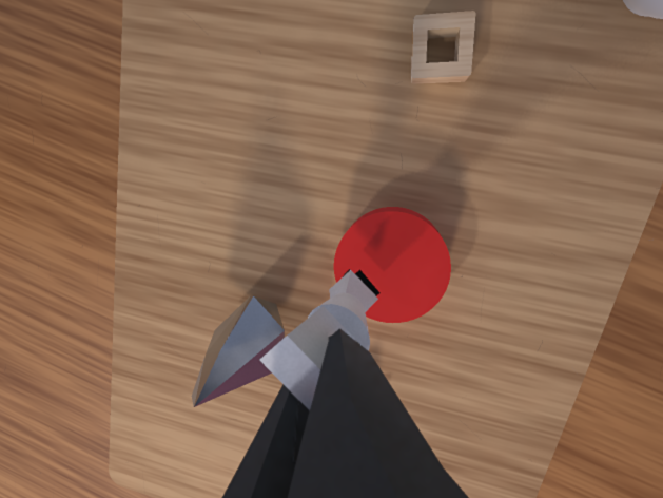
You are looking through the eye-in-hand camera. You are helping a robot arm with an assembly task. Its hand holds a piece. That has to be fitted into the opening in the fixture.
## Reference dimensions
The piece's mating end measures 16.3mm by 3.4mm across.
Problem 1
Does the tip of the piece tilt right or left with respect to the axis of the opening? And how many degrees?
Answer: right, 0.6°

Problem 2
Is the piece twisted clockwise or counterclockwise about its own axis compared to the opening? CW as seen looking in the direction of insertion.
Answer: counterclockwise

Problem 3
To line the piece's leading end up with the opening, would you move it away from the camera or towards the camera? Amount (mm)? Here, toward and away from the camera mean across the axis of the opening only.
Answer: away, 3 mm

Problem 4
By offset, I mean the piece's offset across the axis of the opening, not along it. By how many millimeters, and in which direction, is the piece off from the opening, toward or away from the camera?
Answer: 3 mm toward the camera

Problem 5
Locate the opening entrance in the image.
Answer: (367, 283)

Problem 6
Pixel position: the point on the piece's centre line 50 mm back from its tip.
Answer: (342, 323)

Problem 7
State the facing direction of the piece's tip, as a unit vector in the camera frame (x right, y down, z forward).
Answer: [0.20, -0.23, 0.95]

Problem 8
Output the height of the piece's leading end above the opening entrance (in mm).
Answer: 12 mm

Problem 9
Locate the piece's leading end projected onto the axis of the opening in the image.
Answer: (365, 290)

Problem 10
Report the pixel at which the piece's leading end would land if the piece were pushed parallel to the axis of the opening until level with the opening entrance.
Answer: (360, 275)
